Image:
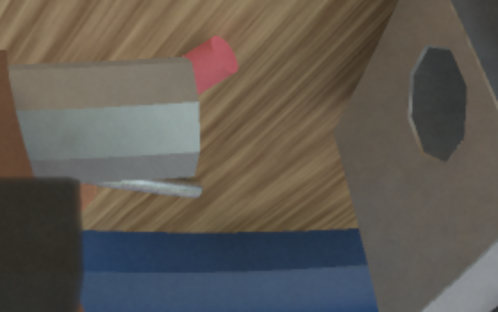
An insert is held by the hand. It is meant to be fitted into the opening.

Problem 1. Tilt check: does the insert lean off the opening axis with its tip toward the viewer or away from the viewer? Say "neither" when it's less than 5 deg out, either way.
neither
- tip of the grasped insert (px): (189, 115)
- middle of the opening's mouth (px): (435, 103)
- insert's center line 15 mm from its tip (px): (93, 121)
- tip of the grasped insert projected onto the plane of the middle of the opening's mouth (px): (438, 99)
